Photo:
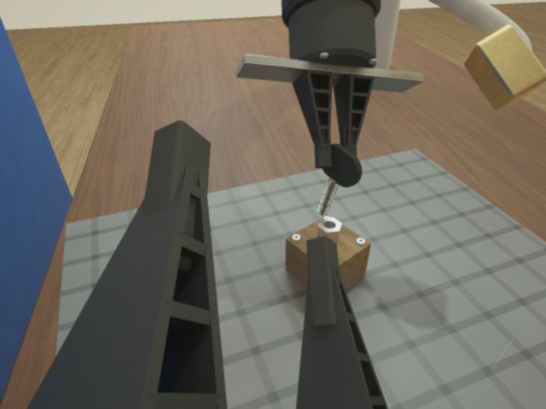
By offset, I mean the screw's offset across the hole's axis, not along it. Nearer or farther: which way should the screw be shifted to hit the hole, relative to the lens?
Nearer

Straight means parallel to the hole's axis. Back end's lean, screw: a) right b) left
a

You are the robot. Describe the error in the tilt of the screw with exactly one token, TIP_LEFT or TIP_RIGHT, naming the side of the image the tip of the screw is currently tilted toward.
TIP_LEFT

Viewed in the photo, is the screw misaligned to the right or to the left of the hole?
Left
